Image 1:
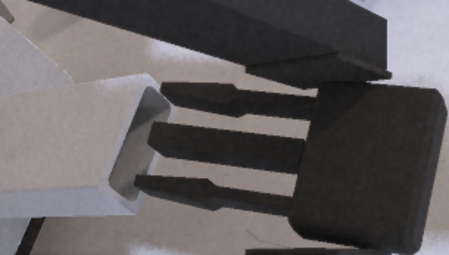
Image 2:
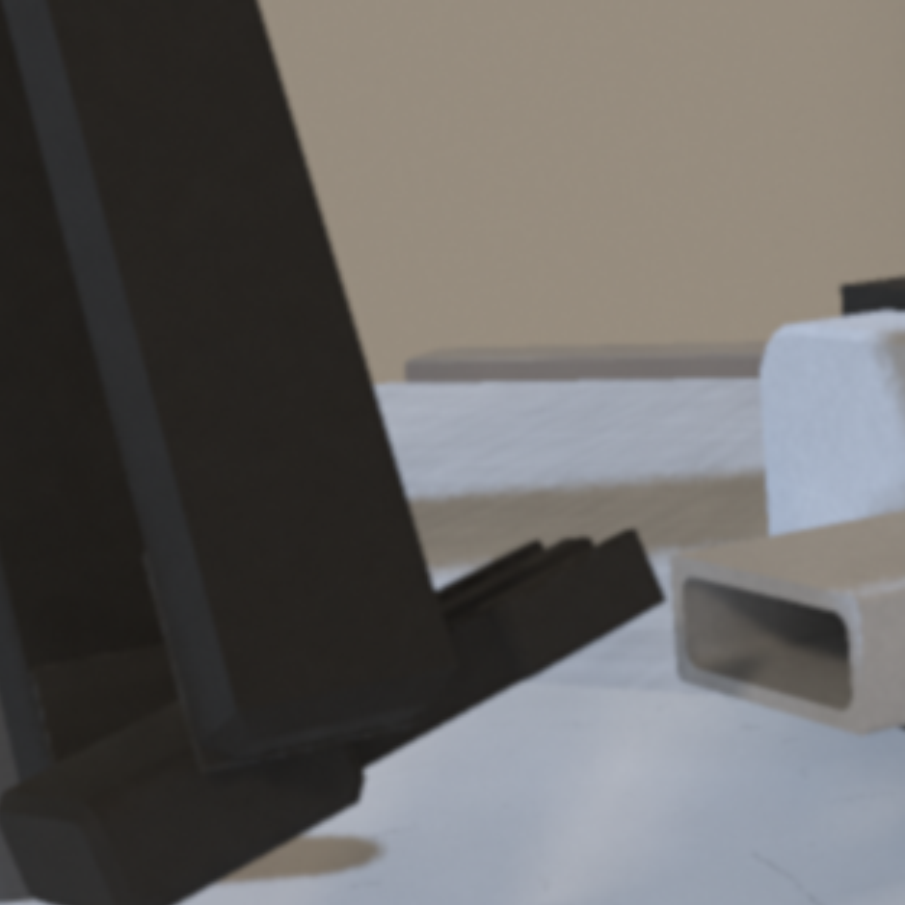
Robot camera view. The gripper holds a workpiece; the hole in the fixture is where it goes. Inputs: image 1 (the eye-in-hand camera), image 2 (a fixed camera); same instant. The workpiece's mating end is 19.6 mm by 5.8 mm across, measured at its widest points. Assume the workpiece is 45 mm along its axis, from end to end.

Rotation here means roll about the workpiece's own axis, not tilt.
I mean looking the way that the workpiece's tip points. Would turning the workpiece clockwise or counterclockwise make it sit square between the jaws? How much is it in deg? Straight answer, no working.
Counterclockwise, 15 deg
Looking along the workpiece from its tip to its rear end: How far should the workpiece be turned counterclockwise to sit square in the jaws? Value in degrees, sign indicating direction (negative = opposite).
-15
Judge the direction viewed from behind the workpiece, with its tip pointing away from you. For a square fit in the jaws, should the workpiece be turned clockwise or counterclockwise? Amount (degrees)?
Counterclockwise, 15 deg
